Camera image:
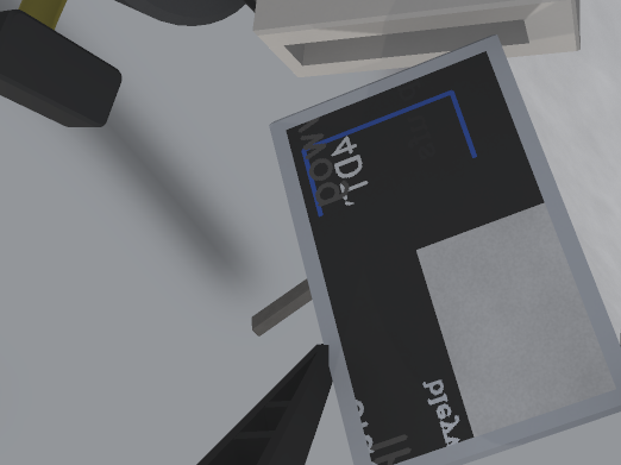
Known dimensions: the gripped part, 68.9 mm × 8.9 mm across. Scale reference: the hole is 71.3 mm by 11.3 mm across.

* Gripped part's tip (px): [384, 84]
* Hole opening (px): [404, 44]
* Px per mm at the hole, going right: 3.5
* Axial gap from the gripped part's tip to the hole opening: 13 mm
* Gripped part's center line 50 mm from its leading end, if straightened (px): [372, 254]
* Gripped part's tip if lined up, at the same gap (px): [402, 84]
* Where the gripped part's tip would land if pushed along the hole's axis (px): [387, 44]

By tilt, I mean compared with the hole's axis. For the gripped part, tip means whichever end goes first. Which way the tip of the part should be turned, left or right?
It should be turned to the right.

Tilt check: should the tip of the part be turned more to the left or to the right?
right

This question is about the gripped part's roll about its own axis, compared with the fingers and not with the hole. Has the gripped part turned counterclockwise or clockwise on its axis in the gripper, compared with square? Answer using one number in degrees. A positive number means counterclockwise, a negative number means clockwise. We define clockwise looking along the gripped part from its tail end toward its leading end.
9

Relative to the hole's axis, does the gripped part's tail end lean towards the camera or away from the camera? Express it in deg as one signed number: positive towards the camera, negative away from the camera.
7

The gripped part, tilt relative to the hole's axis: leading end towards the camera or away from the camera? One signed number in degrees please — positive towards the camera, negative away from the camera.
-7

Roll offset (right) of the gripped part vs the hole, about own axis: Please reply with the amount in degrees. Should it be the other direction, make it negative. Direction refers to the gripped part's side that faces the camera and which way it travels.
3

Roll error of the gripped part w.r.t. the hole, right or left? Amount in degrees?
Right, 3°
